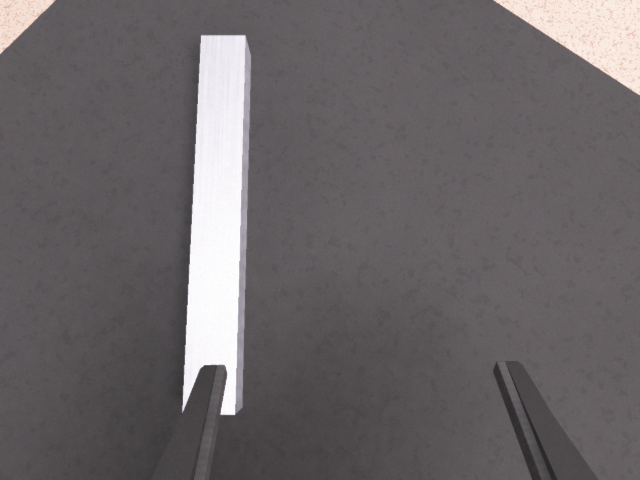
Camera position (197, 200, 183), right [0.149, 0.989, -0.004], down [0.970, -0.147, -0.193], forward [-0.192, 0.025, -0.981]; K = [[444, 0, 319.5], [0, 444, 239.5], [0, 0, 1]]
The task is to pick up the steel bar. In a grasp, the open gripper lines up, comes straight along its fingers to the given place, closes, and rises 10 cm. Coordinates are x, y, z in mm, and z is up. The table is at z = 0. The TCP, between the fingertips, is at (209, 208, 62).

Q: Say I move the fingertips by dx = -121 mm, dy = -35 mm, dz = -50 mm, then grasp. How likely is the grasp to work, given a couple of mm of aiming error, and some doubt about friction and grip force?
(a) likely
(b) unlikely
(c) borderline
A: c

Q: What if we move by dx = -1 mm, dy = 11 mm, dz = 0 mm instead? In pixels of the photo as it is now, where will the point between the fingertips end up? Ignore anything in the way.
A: (399, 355)

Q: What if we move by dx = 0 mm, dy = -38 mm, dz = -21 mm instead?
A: (233, 379)

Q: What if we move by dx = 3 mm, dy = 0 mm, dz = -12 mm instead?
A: (358, 372)

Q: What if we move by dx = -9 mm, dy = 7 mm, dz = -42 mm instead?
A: (364, 327)
